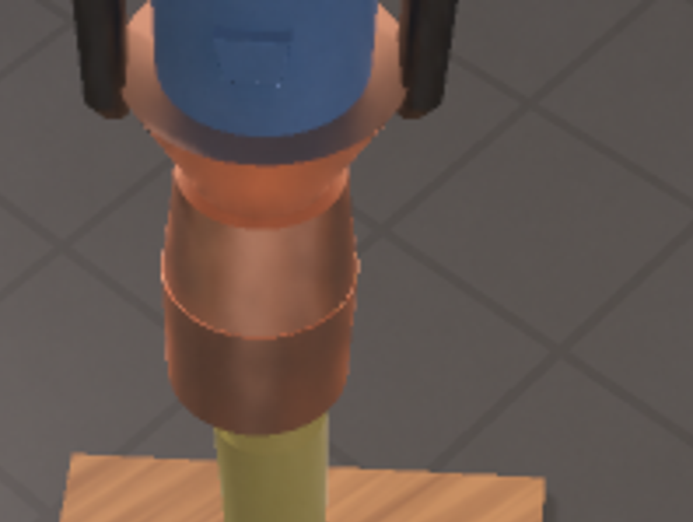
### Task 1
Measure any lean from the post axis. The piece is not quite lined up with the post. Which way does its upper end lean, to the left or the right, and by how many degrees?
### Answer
To the right, 3°
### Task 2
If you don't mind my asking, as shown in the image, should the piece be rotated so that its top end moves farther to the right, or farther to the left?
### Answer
Its top end should move 3° farther to the left.
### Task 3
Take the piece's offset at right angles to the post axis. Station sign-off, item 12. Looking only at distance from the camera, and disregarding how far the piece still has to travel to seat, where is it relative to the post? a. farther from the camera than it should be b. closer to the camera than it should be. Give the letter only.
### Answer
b
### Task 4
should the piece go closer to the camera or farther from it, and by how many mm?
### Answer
farther from the camera, 1 mm
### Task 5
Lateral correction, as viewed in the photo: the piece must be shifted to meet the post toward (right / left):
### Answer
Right
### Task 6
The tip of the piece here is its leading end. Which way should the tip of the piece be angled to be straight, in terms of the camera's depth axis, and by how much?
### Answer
Away from the camera, 3°
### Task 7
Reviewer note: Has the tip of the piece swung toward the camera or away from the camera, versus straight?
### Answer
The tip has swung 3° toward the camera.
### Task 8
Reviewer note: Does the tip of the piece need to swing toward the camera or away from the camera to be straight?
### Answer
The tip needs to swing 3° away from the camera.
